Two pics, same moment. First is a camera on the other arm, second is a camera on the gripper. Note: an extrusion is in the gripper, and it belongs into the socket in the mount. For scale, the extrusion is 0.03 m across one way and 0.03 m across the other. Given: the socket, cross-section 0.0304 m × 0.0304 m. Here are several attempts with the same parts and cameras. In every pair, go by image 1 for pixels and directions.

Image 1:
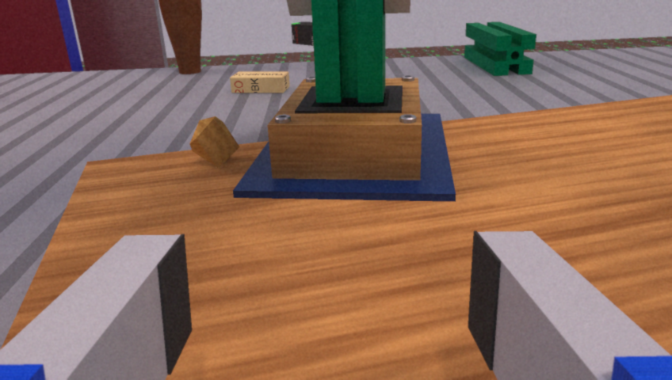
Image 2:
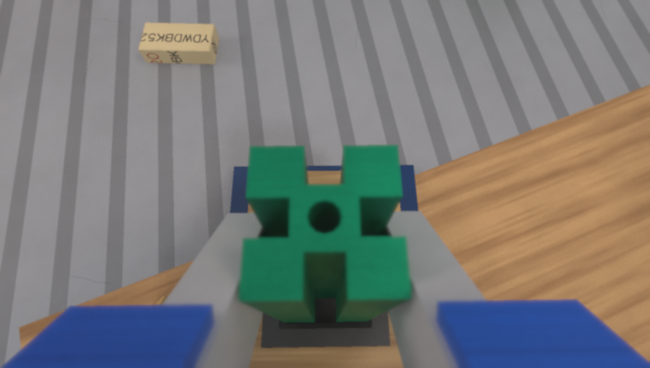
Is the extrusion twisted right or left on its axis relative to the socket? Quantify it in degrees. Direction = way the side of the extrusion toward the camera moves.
0°
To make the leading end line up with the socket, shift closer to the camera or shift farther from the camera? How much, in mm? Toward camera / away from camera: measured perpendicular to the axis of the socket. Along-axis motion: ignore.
0.0 mm
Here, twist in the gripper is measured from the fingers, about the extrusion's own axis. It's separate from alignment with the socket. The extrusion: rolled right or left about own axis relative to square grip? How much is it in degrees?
0°
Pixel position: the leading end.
(352, 94)
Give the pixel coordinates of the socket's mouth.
(352, 97)

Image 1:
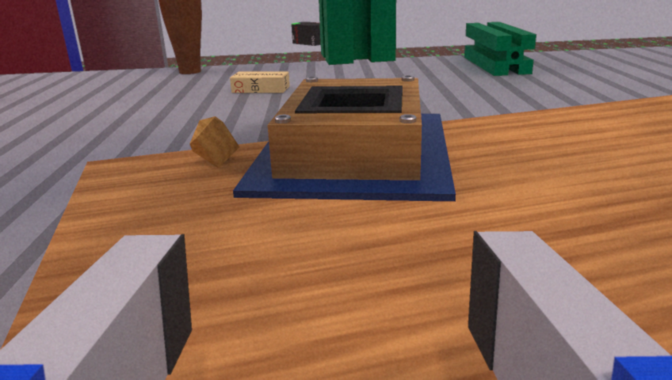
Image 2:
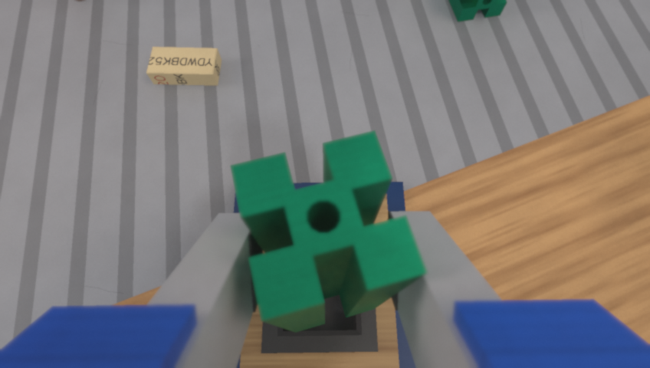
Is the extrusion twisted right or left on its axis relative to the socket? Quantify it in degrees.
right, 15°
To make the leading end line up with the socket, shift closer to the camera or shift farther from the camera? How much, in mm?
closer, 1.9 mm
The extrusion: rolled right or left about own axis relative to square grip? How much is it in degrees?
right, 15°
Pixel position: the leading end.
(356, 57)
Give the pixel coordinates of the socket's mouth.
(352, 97)

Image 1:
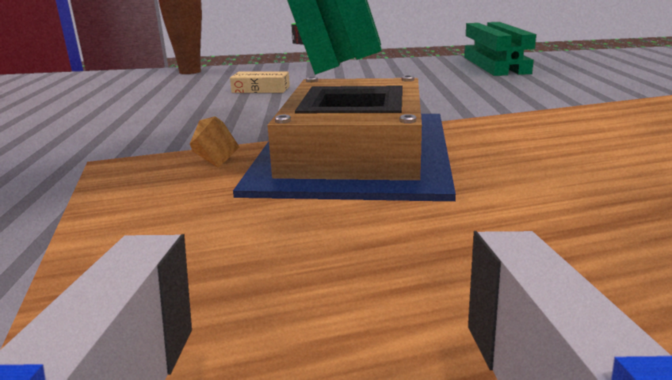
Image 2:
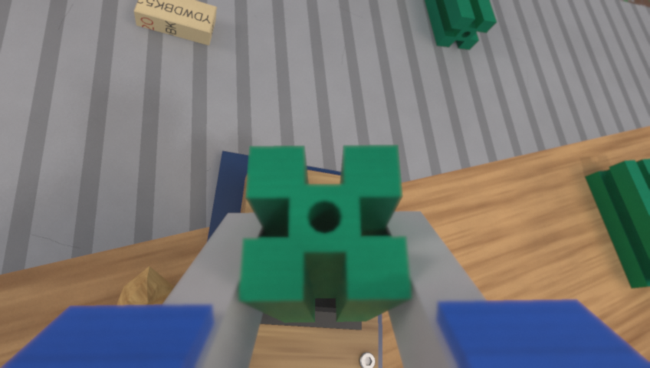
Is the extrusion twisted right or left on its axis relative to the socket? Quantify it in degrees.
right, 3°
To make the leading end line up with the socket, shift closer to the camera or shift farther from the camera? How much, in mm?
farther, 7.1 mm
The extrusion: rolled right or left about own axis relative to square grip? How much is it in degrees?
0°
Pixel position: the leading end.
(349, 57)
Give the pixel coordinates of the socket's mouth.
(352, 97)

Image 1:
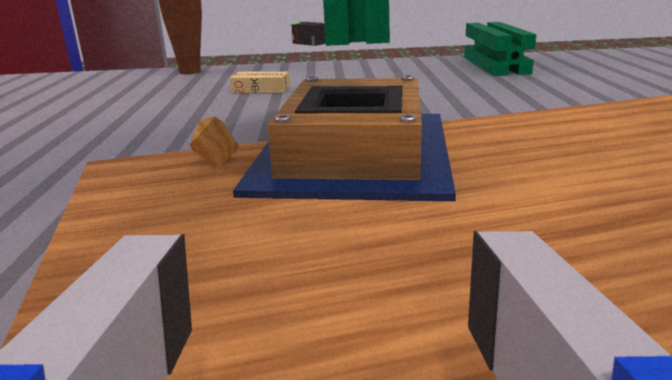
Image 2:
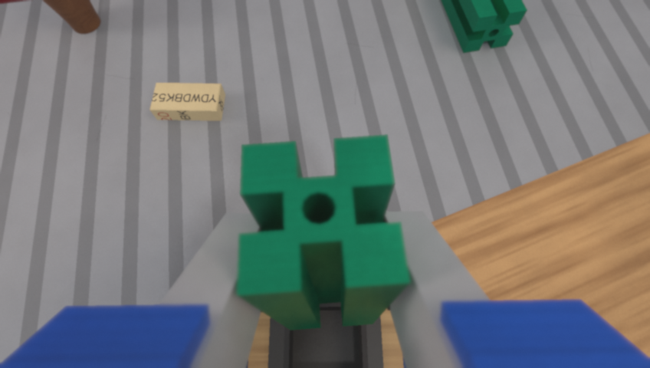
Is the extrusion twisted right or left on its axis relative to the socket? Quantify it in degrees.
right, 3°
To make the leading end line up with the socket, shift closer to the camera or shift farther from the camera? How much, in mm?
closer, 20.5 mm
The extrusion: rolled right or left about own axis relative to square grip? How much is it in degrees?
right, 3°
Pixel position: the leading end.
(358, 40)
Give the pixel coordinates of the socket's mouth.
(352, 97)

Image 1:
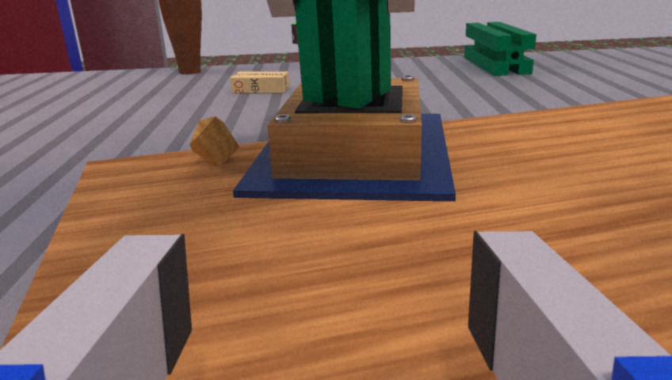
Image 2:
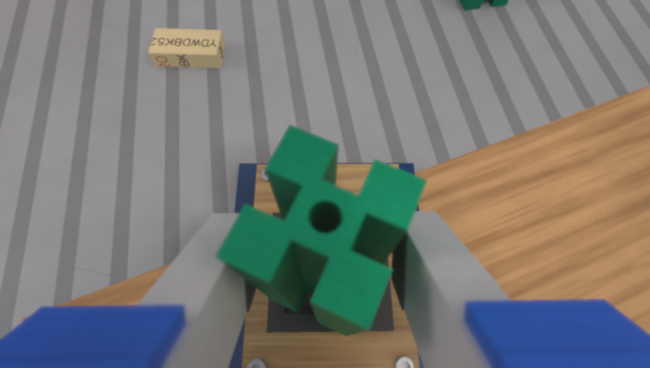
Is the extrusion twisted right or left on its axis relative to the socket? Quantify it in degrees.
left, 25°
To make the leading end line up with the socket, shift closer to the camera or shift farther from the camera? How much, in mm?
farther, 5.2 mm
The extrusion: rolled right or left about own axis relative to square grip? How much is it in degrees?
left, 25°
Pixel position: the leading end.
(347, 94)
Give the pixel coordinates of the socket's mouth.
(352, 97)
